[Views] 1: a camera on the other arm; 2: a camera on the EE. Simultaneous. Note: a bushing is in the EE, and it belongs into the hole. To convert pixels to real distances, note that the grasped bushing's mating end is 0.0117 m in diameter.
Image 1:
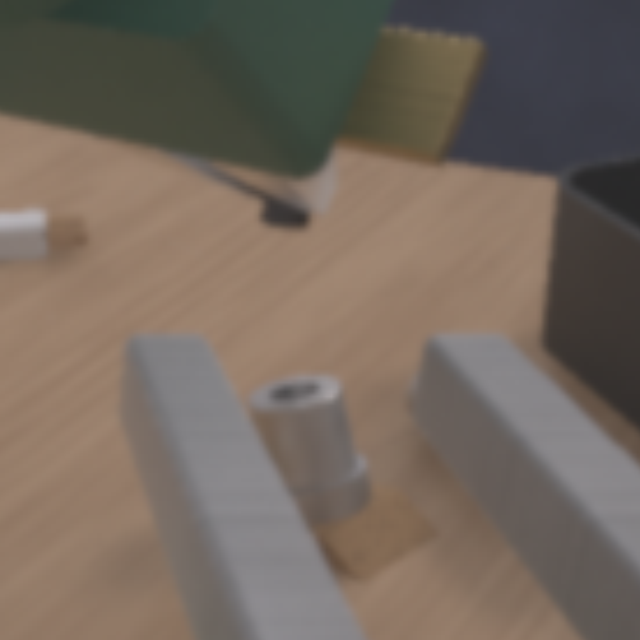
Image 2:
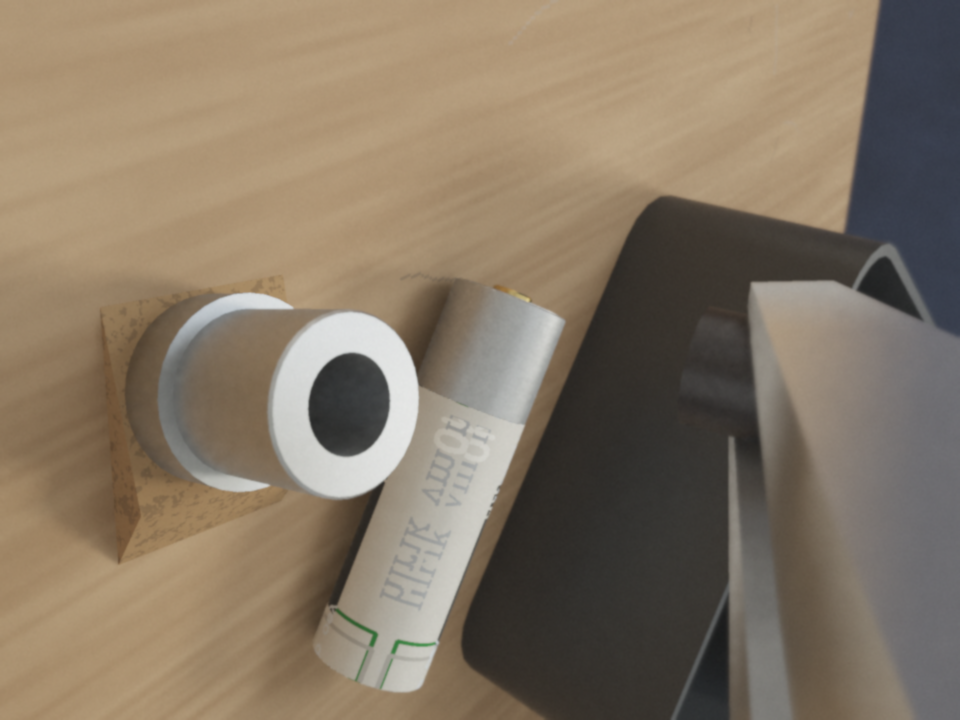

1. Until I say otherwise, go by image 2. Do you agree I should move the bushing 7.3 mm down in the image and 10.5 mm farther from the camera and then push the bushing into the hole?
Not yet. That move goes the wrong way. Swing the bushing's tail end 10° up in the image and 19° closer to the camera, pivoting on its tip. Shift the bushing 7.3 mm down in the image and 10.5 mm closer to the camera. Then push it straight in.
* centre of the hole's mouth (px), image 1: (293, 391)
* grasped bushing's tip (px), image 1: (283, 223)
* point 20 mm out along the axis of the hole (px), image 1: (277, 314)
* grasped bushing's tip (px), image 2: (696, 365)
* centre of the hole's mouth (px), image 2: (351, 404)
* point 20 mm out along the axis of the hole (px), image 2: (474, 419)
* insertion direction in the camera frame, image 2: [-0.73, -0.04, 0.68]
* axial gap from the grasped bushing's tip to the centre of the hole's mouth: 39.0 mm
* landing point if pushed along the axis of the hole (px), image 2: (420, 350)
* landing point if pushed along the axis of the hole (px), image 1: (315, 372)

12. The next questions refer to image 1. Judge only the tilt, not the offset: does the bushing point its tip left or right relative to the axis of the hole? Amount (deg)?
left, 21°

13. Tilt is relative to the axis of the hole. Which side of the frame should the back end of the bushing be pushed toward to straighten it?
Left

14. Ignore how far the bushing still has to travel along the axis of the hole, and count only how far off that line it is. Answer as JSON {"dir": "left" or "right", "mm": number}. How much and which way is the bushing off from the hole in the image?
{"dir": "right", "mm": 5.9}

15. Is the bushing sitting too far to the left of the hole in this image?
No
